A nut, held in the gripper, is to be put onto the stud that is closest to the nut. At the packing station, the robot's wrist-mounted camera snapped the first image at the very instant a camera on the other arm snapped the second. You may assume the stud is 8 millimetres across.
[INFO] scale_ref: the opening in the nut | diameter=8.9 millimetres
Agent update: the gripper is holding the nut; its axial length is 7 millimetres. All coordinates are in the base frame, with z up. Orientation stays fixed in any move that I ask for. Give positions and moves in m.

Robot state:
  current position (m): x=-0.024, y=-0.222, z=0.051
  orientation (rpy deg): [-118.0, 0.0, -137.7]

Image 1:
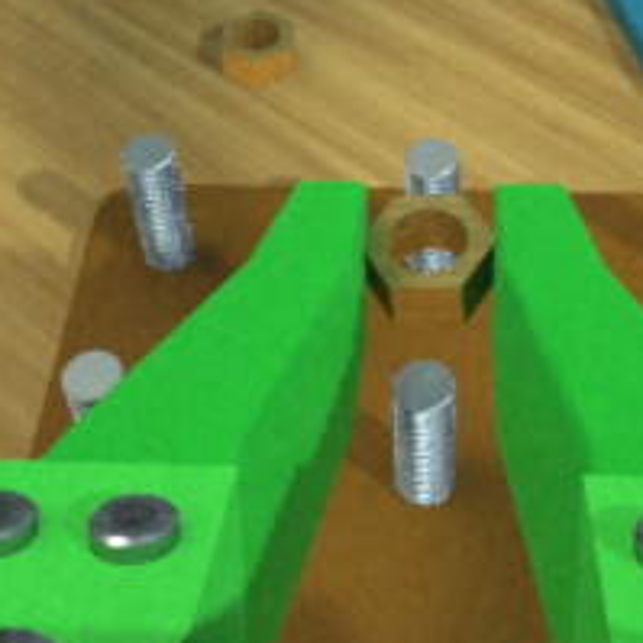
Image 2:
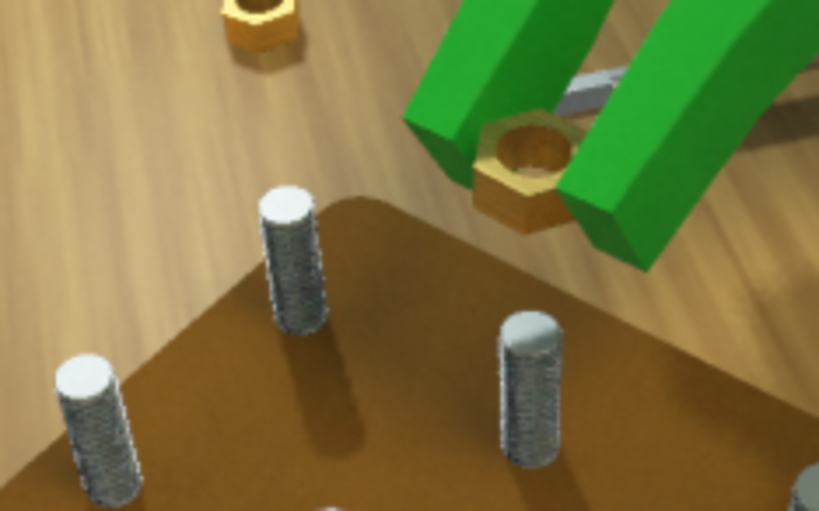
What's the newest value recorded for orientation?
[-118.0, 0.0, -137.7]
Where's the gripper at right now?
x=-0.024, y=-0.222, z=0.051
